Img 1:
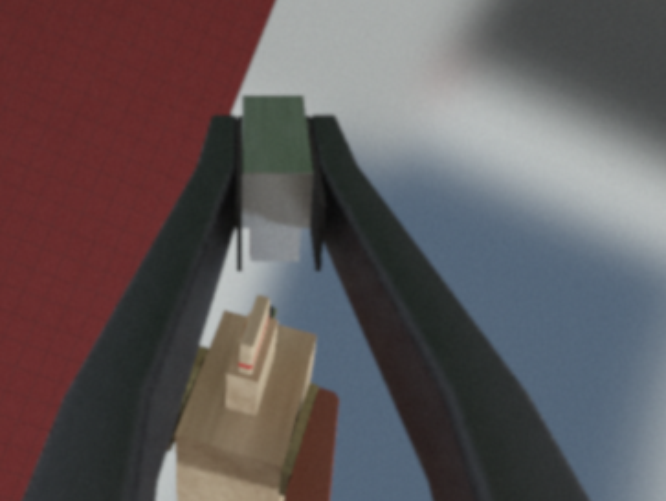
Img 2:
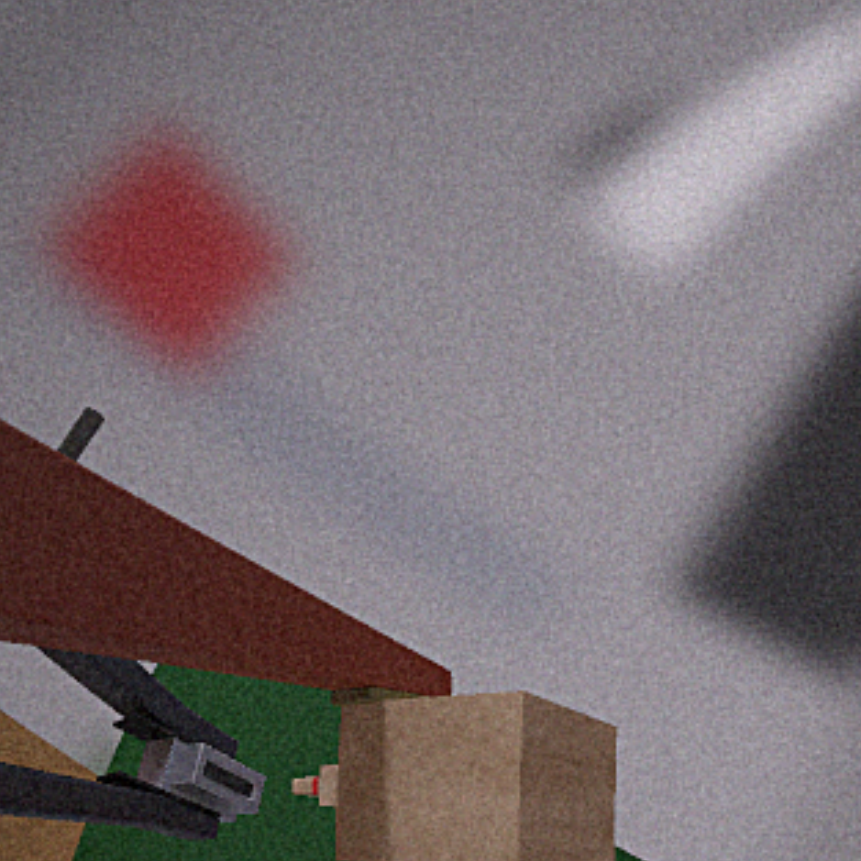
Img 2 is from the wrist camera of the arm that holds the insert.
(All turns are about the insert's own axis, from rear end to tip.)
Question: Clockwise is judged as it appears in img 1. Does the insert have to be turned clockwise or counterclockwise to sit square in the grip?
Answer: Clockwise
